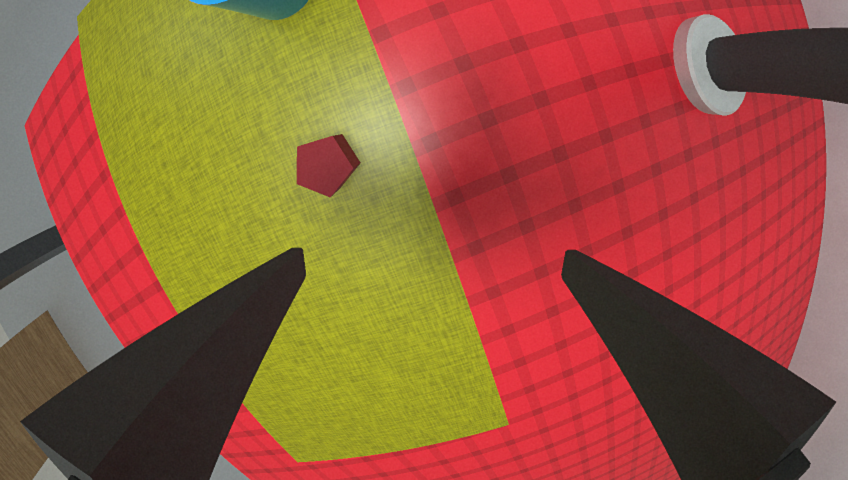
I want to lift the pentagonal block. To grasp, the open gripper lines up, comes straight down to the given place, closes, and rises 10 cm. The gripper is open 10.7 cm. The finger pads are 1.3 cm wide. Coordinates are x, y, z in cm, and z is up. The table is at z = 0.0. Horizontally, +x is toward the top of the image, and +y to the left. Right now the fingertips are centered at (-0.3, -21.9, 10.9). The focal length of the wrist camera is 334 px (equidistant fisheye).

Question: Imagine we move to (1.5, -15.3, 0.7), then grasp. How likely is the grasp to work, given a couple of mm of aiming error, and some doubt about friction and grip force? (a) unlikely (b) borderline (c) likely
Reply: c

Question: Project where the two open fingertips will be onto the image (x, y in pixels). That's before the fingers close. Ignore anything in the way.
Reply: (262, 179) and (410, 176)

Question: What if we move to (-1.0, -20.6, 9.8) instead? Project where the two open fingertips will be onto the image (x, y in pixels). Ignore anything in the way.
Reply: (286, 264) and (524, 266)

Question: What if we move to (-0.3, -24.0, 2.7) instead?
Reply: (377, 208) and (542, 211)
